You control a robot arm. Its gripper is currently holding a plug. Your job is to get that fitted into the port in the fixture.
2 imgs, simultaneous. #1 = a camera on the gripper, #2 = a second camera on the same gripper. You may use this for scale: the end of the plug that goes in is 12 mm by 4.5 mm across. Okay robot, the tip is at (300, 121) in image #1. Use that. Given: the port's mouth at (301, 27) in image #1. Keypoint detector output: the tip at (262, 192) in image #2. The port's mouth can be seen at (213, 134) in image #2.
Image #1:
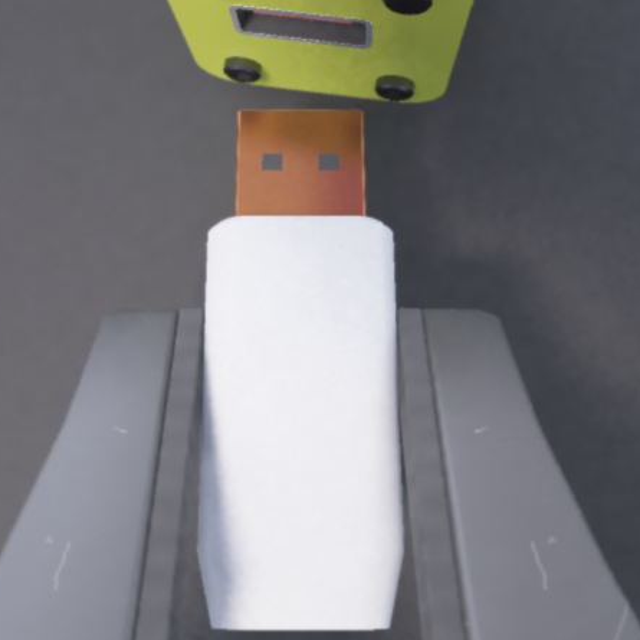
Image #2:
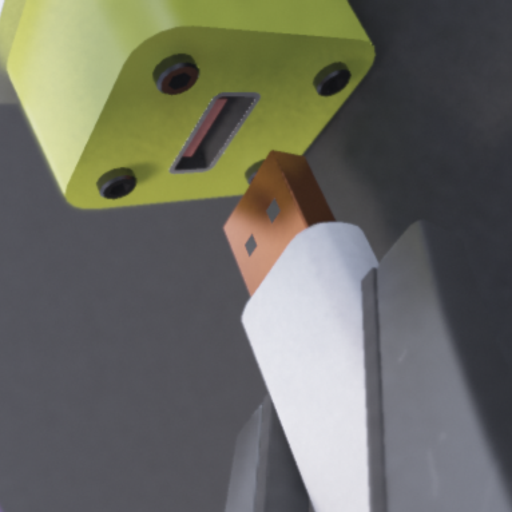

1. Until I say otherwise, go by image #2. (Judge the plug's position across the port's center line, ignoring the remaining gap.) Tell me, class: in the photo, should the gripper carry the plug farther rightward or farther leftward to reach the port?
It should carry it farther leftward.

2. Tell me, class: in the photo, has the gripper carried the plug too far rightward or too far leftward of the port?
It has carried it too far rightward.

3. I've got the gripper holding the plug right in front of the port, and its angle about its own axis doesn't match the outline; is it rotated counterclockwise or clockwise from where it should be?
It's rotated 2° clockwise from where it should be.

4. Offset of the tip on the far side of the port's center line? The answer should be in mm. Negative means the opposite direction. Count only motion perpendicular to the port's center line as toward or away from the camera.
0.3

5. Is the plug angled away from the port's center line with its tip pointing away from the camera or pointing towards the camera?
away

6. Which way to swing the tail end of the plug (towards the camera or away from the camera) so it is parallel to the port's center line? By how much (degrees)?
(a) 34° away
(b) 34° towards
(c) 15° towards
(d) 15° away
d

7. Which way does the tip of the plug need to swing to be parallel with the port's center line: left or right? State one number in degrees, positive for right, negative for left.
-3

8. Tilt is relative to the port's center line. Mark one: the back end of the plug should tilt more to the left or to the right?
right

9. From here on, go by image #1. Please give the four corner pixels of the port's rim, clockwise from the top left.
(234, 7), (366, 22), (365, 46), (241, 31)

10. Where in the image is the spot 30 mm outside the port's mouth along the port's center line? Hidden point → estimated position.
(255, 333)

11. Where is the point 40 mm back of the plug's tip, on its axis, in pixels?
(300, 540)

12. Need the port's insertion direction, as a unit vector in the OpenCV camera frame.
[0.15, -0.99, 0.06]

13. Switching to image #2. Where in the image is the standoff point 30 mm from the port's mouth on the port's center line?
(334, 369)

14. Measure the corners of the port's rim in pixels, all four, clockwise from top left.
(218, 95), (256, 96), (208, 168), (172, 170)

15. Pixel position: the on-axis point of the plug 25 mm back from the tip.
(345, 381)

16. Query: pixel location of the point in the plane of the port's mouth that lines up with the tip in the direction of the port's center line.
(229, 128)

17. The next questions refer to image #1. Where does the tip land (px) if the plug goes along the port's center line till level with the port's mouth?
(313, 36)

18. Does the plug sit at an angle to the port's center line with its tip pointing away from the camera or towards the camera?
away

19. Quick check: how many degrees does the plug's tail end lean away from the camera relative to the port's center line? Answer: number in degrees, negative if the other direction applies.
-14
